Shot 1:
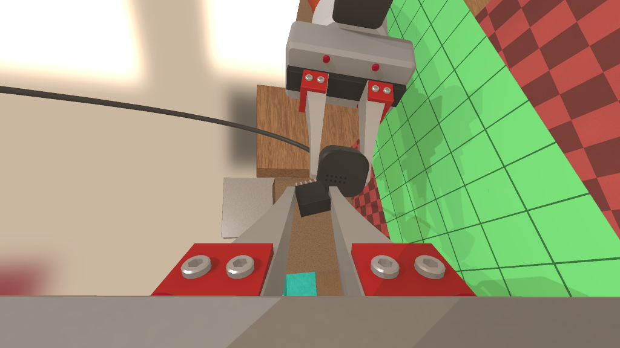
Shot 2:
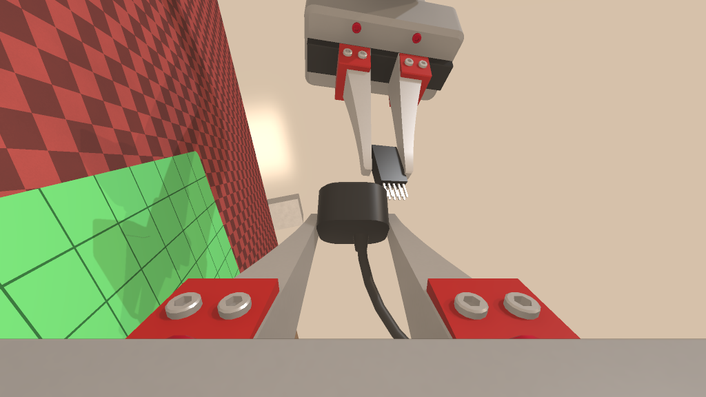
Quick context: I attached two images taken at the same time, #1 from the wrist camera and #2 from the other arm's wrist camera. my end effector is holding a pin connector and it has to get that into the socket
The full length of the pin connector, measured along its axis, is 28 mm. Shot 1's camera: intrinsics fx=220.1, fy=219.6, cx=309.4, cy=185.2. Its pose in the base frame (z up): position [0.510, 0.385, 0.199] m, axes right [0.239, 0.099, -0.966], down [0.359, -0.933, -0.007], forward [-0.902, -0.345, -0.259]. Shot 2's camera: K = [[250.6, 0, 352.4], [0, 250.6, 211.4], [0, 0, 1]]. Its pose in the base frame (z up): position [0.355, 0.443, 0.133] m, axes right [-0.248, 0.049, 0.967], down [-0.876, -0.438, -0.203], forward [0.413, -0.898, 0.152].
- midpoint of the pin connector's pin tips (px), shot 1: x=305, y=183
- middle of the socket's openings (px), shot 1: x=336, y=179
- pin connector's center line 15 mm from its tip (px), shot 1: x=310, y=194
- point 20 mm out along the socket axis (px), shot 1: x=340, y=192
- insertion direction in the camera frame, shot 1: [0.01, -0.35, 0.94]
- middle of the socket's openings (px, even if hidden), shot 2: x=360, y=201
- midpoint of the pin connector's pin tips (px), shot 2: x=396, y=198
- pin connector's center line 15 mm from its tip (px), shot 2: x=388, y=171
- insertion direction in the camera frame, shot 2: [0.00, 0.90, -0.44]
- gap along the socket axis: 3.4 mm
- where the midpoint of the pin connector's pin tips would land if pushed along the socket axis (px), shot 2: x=396, y=205
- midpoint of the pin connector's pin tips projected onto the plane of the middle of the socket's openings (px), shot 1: x=306, y=181

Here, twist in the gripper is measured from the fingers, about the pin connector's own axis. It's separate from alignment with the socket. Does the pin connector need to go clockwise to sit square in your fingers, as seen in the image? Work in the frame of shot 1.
Yes

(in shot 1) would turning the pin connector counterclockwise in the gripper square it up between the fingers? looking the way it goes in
no

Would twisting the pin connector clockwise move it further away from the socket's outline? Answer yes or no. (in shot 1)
No

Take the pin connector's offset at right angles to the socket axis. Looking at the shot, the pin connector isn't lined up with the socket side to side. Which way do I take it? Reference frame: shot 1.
Right

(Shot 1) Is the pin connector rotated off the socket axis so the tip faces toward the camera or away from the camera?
toward

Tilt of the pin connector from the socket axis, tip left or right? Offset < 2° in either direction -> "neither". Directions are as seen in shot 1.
left

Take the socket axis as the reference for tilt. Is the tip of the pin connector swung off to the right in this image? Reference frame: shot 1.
No.
